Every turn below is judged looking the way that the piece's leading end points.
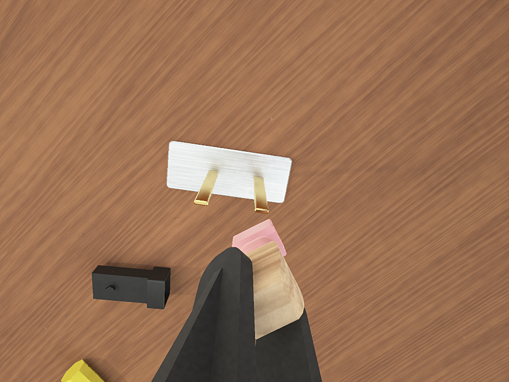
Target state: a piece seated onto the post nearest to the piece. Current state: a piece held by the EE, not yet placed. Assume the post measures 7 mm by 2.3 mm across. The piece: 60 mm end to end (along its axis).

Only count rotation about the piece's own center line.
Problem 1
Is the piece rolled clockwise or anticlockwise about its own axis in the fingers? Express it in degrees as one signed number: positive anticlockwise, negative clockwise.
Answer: -16.5
